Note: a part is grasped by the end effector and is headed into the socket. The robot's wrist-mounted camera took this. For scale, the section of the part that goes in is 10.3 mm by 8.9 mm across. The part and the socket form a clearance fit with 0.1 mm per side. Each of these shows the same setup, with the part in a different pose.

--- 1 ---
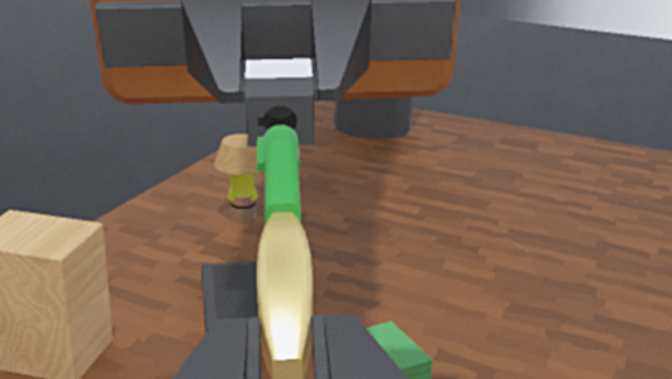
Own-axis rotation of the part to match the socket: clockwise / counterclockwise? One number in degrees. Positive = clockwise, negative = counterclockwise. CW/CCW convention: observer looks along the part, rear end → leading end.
0
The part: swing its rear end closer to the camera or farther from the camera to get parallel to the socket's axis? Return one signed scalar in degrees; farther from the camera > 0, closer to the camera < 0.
0
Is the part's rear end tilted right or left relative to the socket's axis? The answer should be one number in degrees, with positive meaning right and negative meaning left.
0
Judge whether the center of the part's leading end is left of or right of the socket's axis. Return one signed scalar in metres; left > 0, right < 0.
0.000
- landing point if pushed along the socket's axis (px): [280, 121]

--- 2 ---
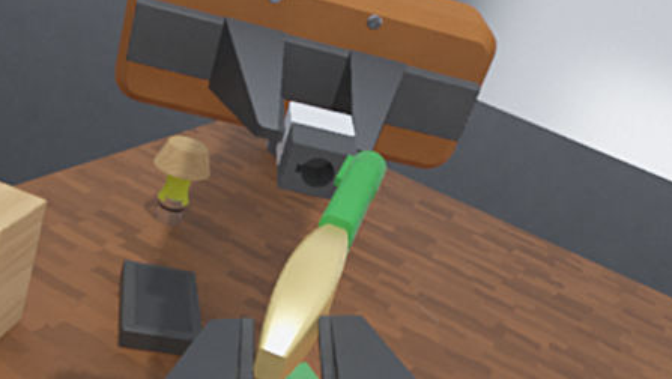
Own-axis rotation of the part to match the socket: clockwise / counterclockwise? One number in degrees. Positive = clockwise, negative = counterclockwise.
2
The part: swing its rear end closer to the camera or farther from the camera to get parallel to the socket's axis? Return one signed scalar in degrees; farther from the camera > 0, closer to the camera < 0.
8
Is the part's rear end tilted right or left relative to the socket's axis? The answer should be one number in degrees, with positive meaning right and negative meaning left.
-17
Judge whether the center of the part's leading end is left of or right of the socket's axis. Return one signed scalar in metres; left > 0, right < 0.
-0.014
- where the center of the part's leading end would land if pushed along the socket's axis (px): [366, 151]

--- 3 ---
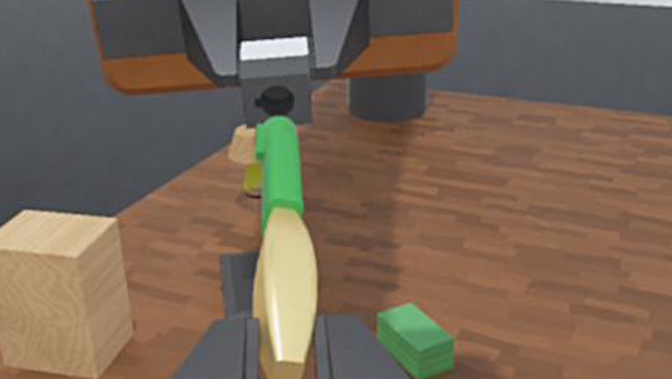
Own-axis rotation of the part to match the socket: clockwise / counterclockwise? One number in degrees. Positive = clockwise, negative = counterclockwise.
-16
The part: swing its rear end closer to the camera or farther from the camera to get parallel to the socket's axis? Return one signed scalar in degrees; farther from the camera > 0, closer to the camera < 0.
-2
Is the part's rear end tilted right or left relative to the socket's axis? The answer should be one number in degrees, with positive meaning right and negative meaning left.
0
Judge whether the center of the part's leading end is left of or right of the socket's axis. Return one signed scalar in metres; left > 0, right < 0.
0.000
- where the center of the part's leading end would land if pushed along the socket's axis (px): [278, 111]

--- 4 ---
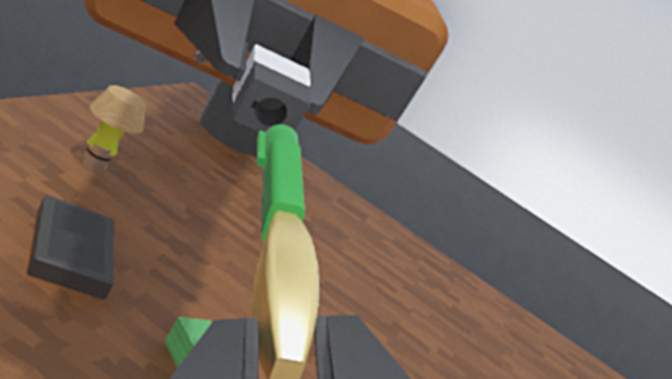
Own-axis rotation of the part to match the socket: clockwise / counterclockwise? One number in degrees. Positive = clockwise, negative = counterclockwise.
12
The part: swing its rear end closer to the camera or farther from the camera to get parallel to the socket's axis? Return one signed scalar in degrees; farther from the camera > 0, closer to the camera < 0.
0
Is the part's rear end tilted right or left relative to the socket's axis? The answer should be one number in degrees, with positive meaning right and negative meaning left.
0
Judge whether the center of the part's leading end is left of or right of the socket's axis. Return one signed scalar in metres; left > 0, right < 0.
-0.002
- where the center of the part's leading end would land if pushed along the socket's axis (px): [279, 97]

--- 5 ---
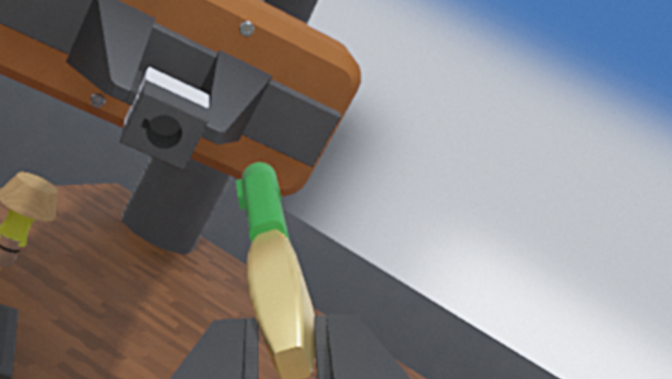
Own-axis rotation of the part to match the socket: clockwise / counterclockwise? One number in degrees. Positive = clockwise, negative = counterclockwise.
43
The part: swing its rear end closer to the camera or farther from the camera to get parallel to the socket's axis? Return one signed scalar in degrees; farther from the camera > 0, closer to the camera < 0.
0
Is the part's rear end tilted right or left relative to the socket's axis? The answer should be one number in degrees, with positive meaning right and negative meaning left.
0
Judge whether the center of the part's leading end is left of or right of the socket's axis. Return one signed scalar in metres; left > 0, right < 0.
-0.024
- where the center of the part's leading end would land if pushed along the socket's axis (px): [257, 172]

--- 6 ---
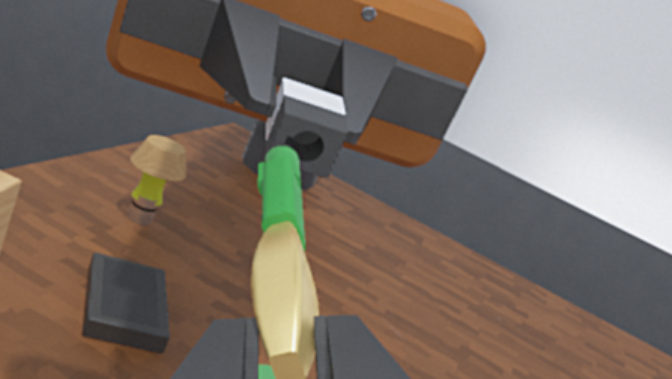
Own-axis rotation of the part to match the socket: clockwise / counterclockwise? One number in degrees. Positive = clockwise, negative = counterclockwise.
36
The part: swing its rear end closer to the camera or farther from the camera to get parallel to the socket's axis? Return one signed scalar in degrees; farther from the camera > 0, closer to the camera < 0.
3
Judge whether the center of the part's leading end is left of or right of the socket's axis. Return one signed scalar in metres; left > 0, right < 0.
0.007
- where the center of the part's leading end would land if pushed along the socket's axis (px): [281, 146]

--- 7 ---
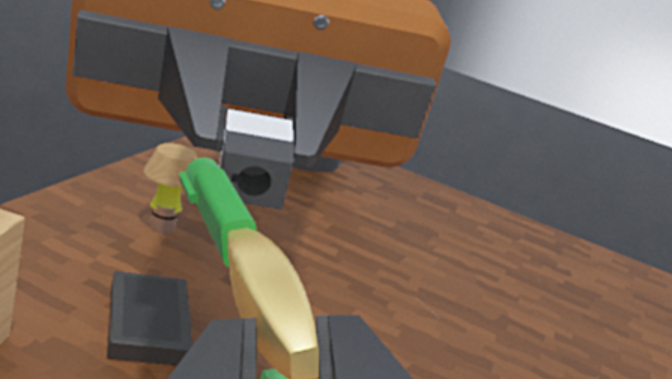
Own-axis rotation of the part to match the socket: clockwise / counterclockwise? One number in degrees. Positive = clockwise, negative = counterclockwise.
13
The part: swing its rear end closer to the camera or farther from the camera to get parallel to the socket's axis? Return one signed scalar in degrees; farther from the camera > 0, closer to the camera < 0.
8
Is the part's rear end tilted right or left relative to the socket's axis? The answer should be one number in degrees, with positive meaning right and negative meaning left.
15
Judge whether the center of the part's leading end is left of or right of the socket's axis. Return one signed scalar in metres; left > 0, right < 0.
0.014
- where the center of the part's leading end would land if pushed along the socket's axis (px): [202, 166]

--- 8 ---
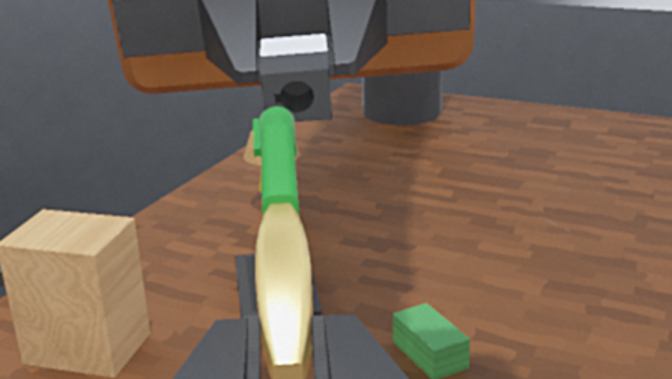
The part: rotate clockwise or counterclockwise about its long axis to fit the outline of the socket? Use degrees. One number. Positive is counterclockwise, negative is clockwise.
2
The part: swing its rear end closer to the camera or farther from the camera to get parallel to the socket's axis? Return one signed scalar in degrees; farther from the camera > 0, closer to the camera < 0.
-4
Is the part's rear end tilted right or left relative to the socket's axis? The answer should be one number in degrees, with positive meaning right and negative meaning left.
1
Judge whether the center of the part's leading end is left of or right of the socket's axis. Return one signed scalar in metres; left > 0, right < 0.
0.005
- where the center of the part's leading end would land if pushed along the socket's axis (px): [276, 98]
